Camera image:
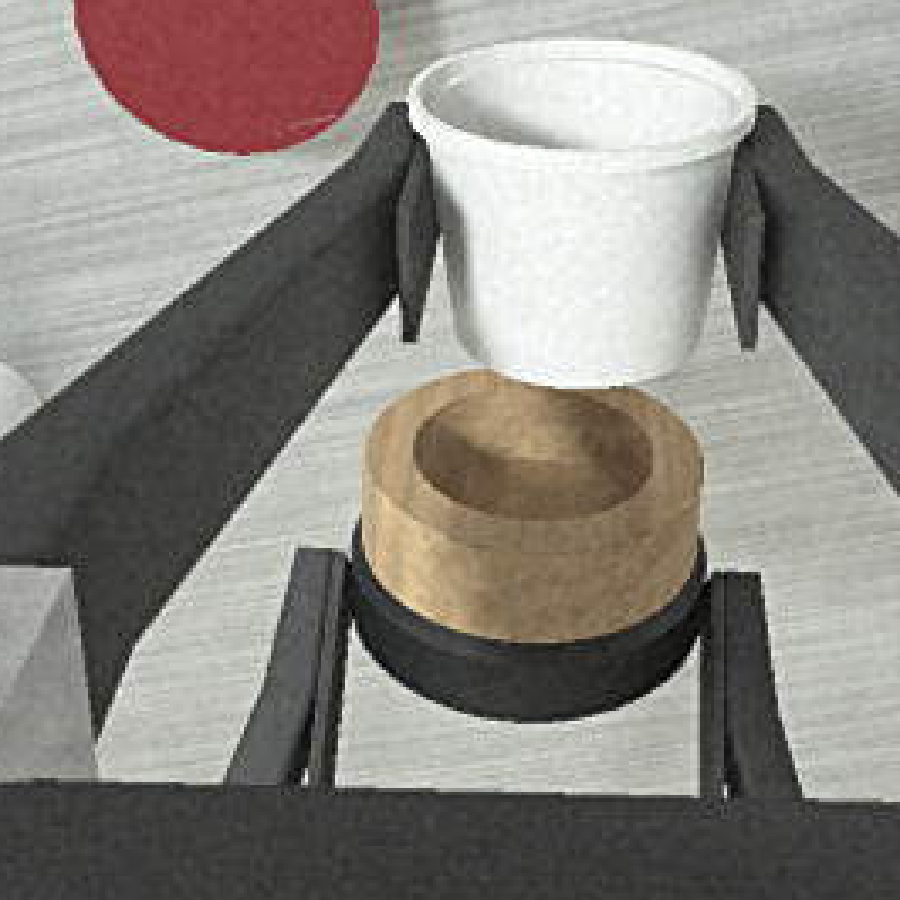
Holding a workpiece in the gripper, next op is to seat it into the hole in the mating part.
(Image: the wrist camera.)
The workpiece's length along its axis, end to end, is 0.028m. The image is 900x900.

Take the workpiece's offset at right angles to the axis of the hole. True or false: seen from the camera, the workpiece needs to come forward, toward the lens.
False
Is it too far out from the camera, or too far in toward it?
Too far in toward the camera, 9 mm.
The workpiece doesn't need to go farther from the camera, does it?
Yes, it does.
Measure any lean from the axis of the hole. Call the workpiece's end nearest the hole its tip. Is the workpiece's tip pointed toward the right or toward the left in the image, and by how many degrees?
Toward the right, 2°
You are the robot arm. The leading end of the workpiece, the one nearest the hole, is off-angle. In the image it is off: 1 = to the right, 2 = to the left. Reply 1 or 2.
1
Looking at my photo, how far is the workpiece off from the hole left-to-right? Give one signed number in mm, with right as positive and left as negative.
+4 mm
